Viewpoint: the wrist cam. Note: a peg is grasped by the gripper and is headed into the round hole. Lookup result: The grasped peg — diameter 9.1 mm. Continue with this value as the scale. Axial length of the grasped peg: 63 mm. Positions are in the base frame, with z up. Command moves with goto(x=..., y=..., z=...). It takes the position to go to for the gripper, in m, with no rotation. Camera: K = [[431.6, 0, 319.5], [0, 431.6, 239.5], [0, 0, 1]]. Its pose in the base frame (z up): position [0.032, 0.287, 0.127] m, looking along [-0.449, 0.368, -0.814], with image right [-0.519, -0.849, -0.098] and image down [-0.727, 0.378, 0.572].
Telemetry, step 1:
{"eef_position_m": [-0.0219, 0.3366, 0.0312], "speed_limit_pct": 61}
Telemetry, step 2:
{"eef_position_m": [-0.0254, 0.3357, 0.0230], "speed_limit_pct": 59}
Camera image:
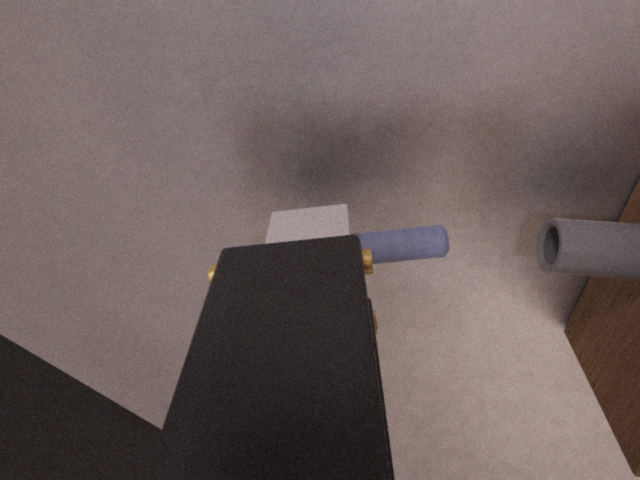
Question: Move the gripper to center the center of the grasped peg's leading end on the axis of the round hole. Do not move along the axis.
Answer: goto(x=-0.0254, y=0.3357, z=0.0219)
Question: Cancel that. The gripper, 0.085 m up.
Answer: goto(x=-0.0254, y=0.3357, z=0.1080)
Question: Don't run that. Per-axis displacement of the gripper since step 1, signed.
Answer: [-0.0035, -0.0009, -0.0082]
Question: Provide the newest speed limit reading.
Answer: 59%
